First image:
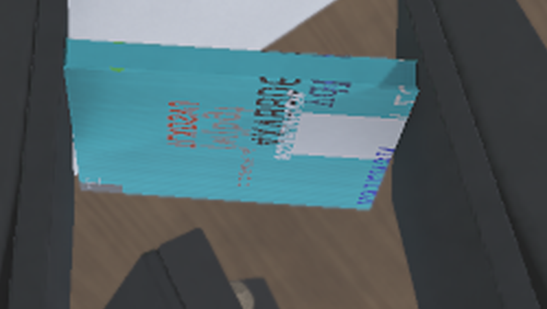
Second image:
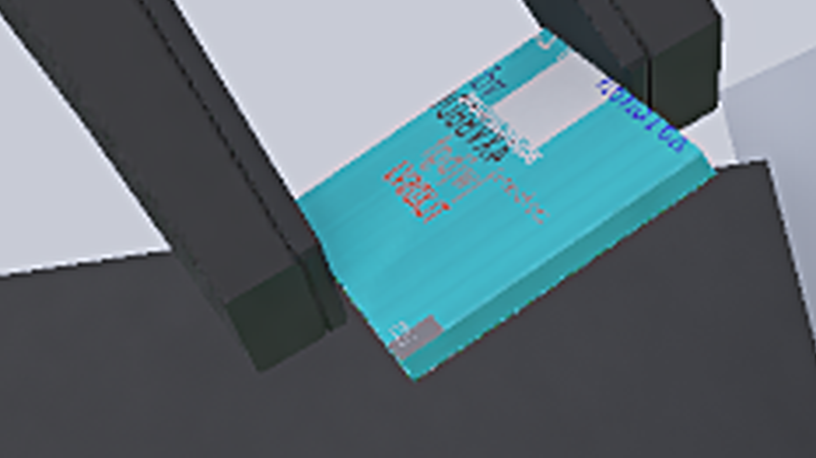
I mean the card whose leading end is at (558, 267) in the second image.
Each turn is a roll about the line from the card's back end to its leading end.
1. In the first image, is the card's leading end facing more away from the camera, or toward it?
away
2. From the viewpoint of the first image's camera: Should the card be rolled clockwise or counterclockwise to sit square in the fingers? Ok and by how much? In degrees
counterclockwise, 5 degrees
